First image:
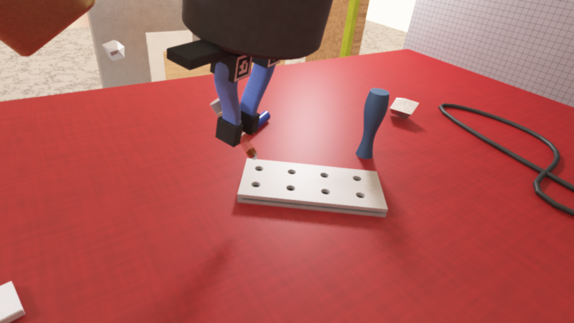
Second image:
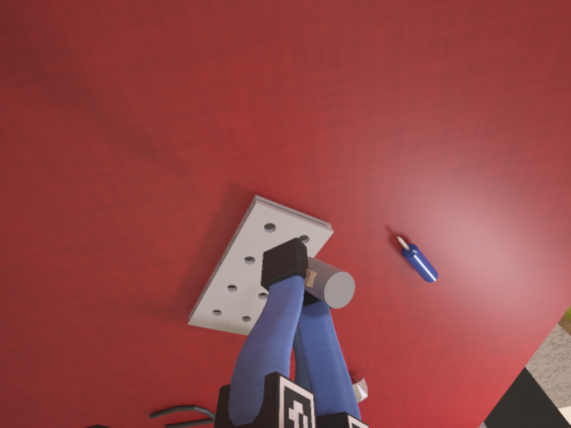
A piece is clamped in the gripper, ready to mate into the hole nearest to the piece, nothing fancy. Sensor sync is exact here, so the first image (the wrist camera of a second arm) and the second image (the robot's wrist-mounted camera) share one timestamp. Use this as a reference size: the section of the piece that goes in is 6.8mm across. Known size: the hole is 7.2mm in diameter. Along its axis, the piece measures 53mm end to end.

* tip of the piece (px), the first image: (255, 158)
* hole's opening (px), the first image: (255, 184)
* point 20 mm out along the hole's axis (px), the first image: (257, 163)
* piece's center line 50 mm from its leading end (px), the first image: (219, 103)
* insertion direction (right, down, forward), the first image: [-0.08, 0.84, 0.54]
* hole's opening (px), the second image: (269, 228)
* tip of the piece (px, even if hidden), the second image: (277, 255)
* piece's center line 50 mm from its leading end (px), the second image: (334, 287)
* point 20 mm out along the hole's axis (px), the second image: (272, 252)
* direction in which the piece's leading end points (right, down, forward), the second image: [-0.43, -0.10, 0.90]
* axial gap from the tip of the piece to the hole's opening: 23 mm
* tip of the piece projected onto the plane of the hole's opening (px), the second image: (273, 227)
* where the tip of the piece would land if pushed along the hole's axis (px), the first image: (254, 183)
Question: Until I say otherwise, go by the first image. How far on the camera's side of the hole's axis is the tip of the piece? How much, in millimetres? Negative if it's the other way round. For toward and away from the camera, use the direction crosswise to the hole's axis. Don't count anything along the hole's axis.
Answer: -2
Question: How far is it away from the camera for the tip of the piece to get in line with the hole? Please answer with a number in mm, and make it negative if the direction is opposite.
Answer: -2
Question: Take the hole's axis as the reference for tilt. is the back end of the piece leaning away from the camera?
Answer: yes
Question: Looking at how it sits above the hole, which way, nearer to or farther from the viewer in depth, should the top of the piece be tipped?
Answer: Toward the viewer
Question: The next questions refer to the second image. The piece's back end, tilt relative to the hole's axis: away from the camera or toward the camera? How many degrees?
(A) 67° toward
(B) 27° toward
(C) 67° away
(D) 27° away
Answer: B
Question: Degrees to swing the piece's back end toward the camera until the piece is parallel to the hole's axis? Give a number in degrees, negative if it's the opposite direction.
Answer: -27
